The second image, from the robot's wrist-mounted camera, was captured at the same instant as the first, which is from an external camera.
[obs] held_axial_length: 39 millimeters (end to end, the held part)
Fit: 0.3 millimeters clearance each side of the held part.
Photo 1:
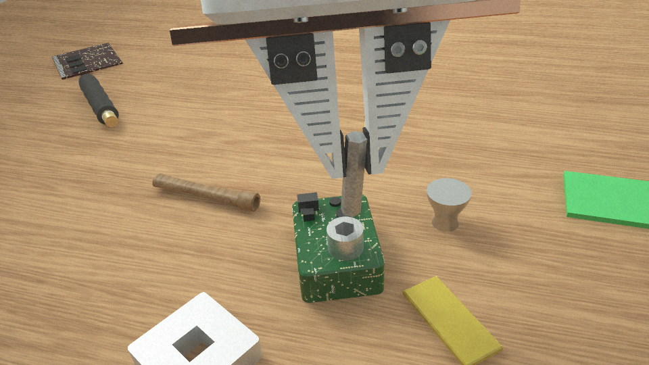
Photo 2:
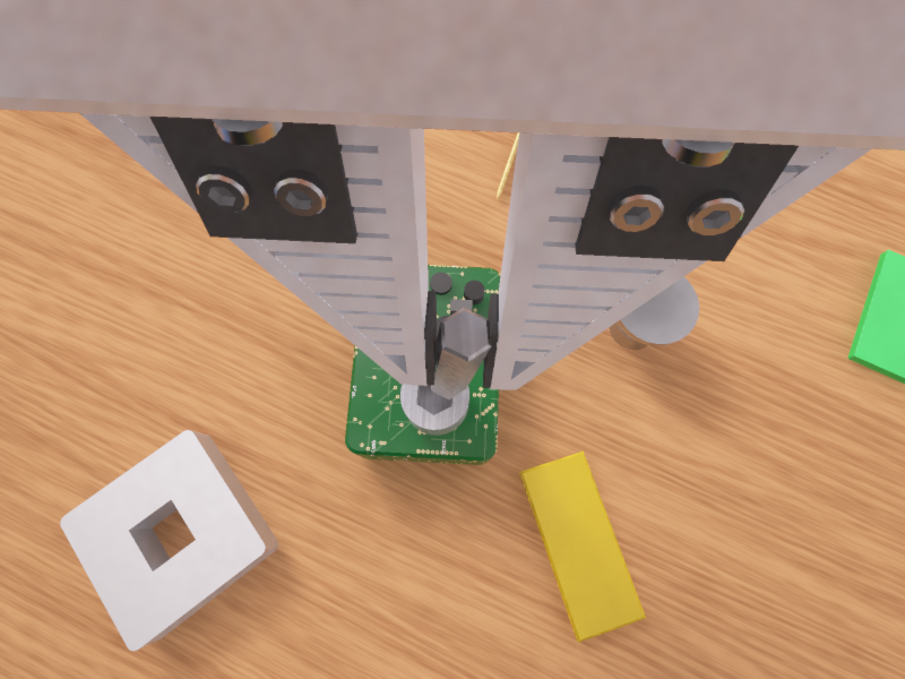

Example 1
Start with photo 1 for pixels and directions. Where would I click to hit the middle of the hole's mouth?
x=344, y=228
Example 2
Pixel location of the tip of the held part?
x=350, y=211
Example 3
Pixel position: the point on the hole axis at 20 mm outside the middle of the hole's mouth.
x=343, y=193
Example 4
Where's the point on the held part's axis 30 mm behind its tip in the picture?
x=354, y=154
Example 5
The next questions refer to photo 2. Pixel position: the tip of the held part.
x=447, y=380
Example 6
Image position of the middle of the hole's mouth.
x=434, y=394
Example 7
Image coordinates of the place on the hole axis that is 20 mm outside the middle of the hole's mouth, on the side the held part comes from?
x=431, y=377
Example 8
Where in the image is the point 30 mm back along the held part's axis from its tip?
x=460, y=347
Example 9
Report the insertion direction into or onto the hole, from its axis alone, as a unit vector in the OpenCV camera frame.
[0.00, 0.27, 0.96]
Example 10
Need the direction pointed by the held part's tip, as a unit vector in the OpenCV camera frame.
[-0.08, 0.26, 0.96]
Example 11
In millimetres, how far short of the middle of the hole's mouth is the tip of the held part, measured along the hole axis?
8.0 mm
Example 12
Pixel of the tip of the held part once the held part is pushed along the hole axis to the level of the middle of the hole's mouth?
x=448, y=387
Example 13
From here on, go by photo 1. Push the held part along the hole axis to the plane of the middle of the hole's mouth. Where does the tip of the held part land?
x=351, y=225
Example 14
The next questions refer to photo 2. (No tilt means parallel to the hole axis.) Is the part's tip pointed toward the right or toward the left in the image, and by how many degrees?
Toward the left, 5°
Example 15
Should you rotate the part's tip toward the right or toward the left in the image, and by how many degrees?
Toward the right, 5°
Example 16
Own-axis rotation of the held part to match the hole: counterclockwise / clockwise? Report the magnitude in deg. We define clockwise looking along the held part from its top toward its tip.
Clockwise, 7°
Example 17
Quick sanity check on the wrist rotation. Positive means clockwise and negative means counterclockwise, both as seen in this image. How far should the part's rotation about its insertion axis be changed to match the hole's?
7°
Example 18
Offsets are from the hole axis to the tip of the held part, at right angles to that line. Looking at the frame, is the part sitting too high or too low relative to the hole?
Too high
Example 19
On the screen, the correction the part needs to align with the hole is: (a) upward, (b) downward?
(b) downward
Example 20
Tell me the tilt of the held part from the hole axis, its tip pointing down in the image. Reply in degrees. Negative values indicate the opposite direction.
-1
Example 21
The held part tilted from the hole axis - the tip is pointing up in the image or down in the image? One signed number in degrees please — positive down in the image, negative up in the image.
-1
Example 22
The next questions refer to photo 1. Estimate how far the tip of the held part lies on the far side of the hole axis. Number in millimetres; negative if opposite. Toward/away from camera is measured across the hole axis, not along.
2.3
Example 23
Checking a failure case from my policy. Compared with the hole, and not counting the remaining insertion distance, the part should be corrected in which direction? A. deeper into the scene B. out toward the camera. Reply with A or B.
B
